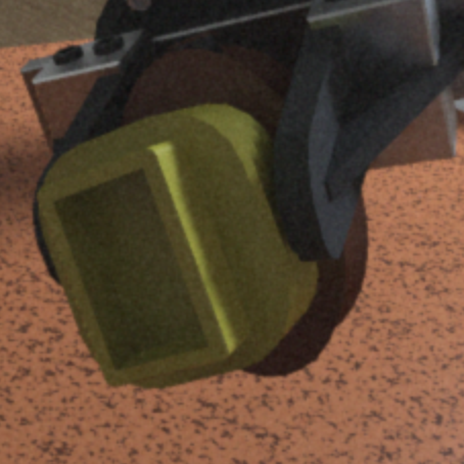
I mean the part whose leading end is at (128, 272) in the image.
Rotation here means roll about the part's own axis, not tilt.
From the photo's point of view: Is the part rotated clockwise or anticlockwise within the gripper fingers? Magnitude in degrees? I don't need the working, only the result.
10° anticlockwise
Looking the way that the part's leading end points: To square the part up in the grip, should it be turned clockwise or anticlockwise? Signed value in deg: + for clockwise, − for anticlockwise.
-10
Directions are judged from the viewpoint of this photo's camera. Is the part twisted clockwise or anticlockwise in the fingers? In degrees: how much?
10° anticlockwise
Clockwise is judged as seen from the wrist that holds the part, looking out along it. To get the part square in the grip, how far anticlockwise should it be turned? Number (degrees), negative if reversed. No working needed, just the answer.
+10
